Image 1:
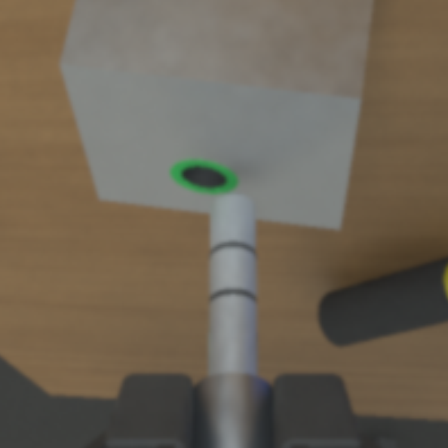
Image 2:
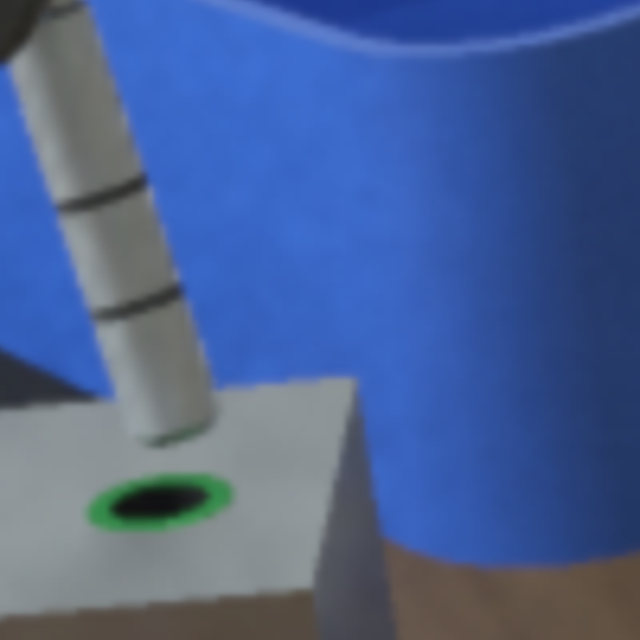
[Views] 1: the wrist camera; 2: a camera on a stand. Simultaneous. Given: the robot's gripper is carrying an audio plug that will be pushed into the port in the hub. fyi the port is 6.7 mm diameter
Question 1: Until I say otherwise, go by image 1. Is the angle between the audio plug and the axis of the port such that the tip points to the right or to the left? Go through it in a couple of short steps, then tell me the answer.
Tip at [233, 202]
30 mm back along its center line: [233, 391]
If it were straight, that would be at [198, 405]
The difference has a component of 30.0 px to the right
At about 7.78 px/mm, that's 30.0 / 7.78 = 3.9 mm
Its tail end leans asin(3.9 / 30) = 7° that way, so its tip points to the left
So: left

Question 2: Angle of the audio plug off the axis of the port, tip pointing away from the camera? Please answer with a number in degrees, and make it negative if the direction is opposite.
+11
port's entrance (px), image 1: [204, 177]
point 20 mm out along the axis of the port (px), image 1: [180, 307]
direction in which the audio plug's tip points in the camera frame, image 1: [0.00, -0.83, 0.55]
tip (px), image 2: [180, 436]
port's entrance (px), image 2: [159, 502]
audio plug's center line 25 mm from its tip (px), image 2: [62, 77]
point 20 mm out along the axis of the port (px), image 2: [111, 214]
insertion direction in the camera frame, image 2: [0.18, 0.96, 0.23]
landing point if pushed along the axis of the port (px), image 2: [187, 475]
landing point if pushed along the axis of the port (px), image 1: [235, 185]

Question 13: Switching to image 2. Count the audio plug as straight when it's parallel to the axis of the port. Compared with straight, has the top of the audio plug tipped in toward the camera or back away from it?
It has tipped 10 degrees back away from the camera.

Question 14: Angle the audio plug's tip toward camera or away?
away

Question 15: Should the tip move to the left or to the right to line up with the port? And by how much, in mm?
left, 2.1 mm
